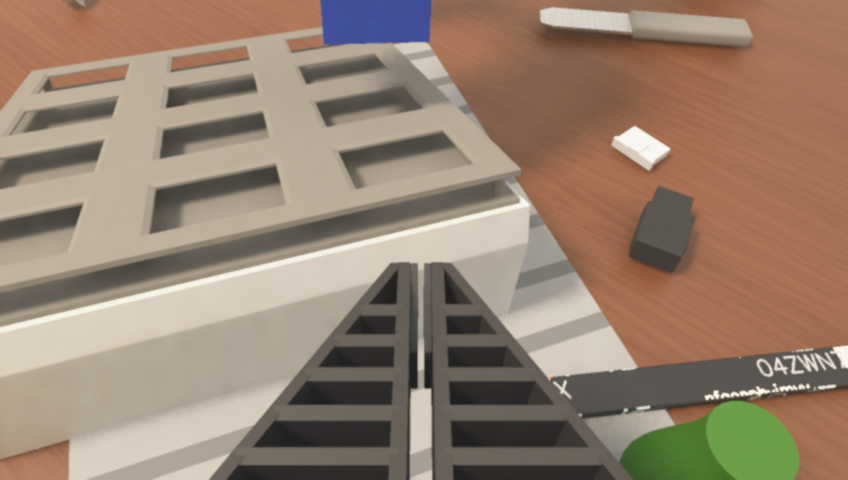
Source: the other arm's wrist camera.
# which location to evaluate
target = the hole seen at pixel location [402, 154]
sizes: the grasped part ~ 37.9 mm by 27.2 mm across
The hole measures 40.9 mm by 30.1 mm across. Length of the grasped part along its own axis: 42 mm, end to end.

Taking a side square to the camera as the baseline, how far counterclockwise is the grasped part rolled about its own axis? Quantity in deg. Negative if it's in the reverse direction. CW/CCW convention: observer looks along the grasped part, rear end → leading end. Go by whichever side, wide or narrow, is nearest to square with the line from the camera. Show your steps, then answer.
Across its leading end, its midline runs from (322, 31) to (423, 29)
Square to the camera, that would run from (322, 30) to (423, 31)
So it's rolled about 5° counterclockwise
Final answer: 5
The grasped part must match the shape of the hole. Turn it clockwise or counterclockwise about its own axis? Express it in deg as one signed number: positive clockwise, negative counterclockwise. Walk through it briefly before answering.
Across its leading end, its midline runs from (322, 31) to (423, 29)
Matched to the hole, that would run from (323, 34) to (421, 27)
So it's rolled about 9° clockwise
Final answer: -9
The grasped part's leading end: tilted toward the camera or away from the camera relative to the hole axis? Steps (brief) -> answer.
If it were straight, the grasped part would be seen about 75° from end-on
It's seen about 72° from end-on
Its rear end leans 75 - 72 = 3° toward the camera, so its leading end points away from the camera
Final answer: Away
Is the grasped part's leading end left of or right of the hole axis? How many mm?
Left, 5.9 mm
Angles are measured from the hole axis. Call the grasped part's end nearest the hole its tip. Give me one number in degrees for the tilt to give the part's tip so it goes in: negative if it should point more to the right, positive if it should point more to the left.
-5°
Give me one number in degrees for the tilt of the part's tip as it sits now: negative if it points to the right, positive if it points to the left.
+5°
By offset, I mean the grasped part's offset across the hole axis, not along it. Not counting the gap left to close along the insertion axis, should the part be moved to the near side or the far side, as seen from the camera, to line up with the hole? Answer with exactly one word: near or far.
near
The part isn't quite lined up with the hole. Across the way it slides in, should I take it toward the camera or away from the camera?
toward
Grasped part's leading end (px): (373, 30)
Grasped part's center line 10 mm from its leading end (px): (373, 3)
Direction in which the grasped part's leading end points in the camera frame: [-0.04, 0.79, 0.62]
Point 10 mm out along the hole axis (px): (400, 128)
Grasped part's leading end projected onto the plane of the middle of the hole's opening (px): (382, 111)
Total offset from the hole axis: 40.7 mm
